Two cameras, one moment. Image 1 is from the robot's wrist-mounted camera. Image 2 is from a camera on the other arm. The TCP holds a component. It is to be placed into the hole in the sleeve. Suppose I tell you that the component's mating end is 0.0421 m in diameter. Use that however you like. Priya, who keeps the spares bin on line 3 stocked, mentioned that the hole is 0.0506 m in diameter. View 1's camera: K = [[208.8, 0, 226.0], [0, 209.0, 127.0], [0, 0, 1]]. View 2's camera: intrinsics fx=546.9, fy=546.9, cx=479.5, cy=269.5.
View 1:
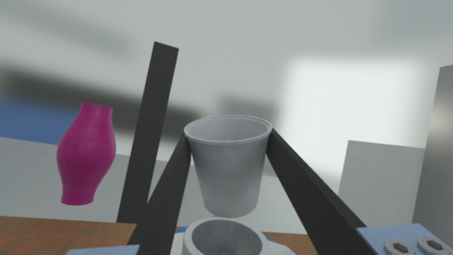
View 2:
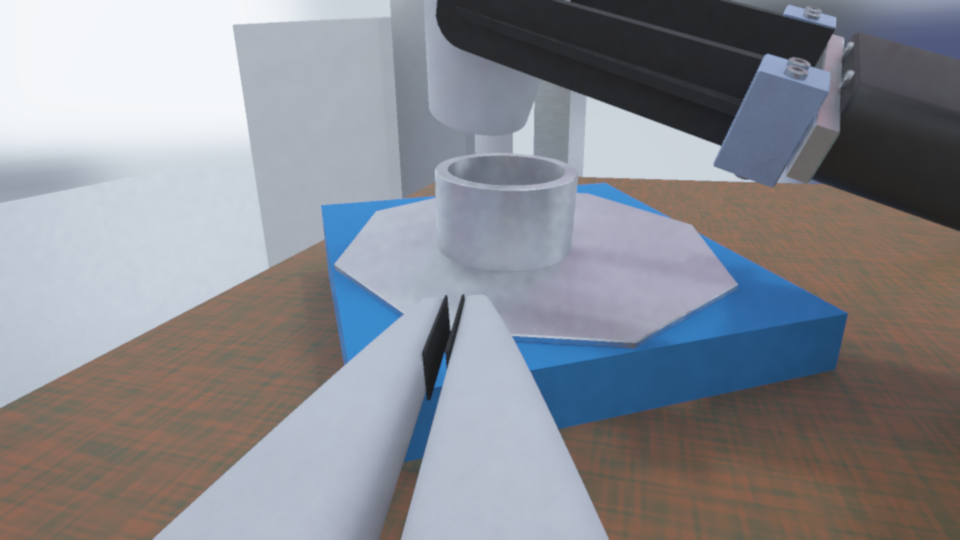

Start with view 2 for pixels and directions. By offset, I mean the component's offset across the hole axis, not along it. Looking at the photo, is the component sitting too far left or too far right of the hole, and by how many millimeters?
Too far left, 13 mm
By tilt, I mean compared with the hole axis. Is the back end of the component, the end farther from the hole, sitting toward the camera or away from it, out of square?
Toward the camera
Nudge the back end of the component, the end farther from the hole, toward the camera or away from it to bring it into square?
Away from it
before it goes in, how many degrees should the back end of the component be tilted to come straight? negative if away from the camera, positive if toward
-16°
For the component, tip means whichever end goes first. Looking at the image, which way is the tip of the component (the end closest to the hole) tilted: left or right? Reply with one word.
left
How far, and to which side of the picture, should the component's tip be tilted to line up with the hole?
8° to the right
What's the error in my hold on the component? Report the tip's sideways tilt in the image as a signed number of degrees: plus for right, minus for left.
-8°
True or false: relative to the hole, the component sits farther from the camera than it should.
True
